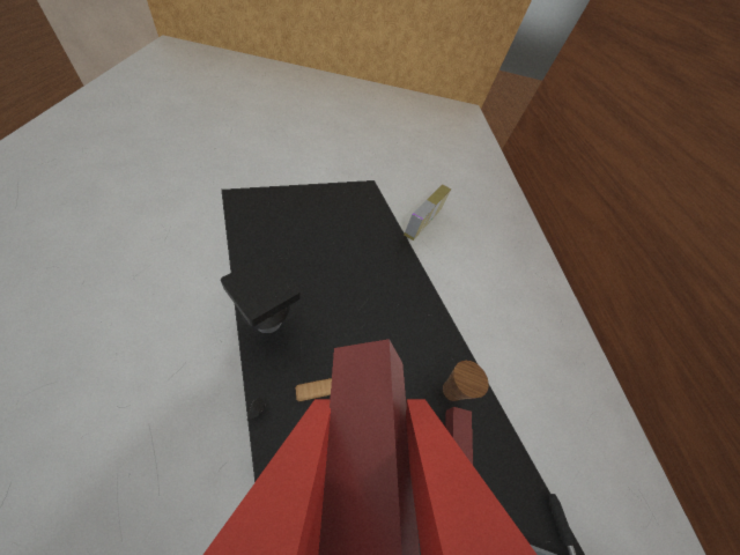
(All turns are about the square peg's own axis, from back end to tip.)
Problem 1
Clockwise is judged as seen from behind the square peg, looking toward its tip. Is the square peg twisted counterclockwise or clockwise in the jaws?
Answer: Counterclockwise
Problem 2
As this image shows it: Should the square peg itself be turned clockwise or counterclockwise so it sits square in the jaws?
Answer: Clockwise
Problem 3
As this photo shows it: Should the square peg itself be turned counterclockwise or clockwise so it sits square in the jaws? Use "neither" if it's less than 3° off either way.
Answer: Clockwise
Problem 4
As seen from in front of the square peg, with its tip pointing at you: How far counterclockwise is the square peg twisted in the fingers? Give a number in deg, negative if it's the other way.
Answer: -18
